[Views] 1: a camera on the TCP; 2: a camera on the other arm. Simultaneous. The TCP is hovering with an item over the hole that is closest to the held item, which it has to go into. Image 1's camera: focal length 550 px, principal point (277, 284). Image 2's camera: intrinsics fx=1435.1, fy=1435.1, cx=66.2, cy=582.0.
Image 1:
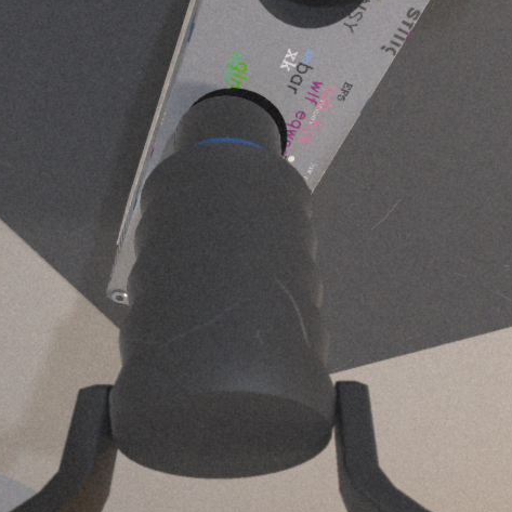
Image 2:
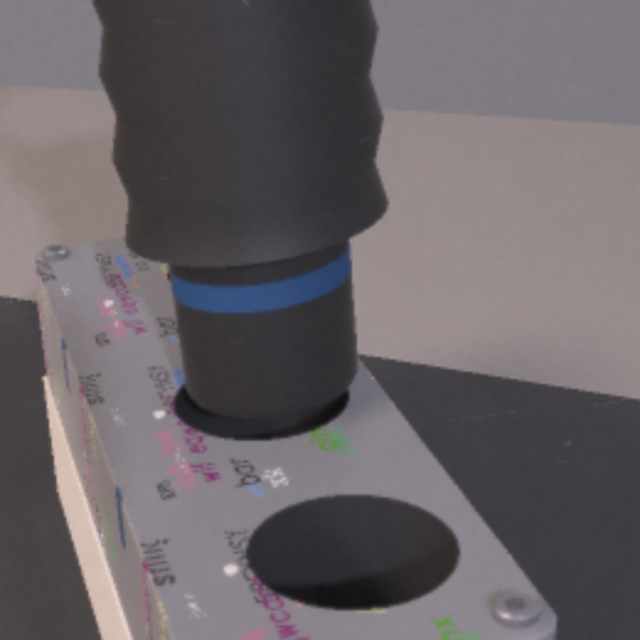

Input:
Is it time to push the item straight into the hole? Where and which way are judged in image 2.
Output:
No. Tilt the item's tail end 4° to the right and 2° toward the viewer, pivoting on its leading end. Shift the item 2.1 mm to the left. Then slide it straight in.
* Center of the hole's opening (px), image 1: (234, 137)
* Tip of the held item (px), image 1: (228, 140)
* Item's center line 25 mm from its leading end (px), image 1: (227, 197)
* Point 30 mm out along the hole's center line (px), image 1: (231, 200)
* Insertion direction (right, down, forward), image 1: [-0.02, -0.73, 0.68]
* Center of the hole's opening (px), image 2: (260, 397)
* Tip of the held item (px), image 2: (271, 381)
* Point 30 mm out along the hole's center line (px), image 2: (254, 240)
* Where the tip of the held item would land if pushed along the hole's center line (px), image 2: (272, 396)
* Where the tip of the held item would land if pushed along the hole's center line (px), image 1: (228, 134)

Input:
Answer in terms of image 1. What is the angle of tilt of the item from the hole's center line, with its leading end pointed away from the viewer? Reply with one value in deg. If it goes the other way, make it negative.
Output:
-4

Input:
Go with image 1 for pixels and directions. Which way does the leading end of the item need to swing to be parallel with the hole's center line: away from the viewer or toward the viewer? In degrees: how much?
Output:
4° away
